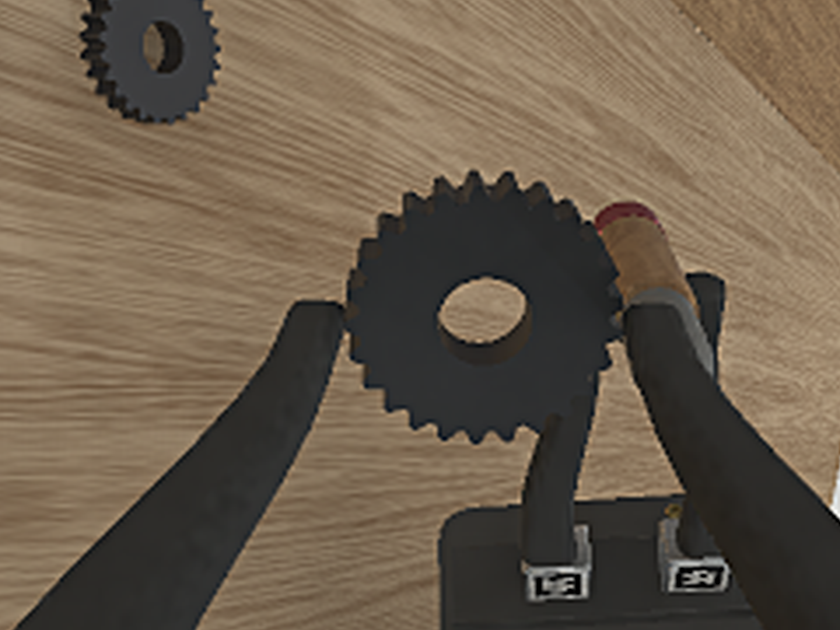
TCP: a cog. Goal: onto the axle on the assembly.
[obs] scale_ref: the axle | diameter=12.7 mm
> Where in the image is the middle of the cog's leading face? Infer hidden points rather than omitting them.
x=480, y=301
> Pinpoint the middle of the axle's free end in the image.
x=674, y=372
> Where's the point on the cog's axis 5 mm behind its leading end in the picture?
x=483, y=314
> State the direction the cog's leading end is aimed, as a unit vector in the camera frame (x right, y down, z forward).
[-0.07, -0.44, 0.90]
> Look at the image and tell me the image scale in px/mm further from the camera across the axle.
5.9
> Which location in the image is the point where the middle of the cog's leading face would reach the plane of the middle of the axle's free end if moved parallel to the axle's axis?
x=480, y=295
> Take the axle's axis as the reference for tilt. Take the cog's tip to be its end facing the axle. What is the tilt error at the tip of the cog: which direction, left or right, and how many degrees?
Left, 5°
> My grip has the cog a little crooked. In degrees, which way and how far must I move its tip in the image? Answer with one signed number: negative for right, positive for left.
-5°
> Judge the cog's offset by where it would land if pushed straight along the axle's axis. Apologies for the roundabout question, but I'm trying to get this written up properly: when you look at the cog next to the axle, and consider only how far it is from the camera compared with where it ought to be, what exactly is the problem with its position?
It's too close to the camera
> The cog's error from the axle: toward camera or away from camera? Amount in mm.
Toward camera, 18.3 mm.
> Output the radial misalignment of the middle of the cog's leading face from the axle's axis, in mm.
31.8 mm
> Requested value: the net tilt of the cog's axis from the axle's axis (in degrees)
5°
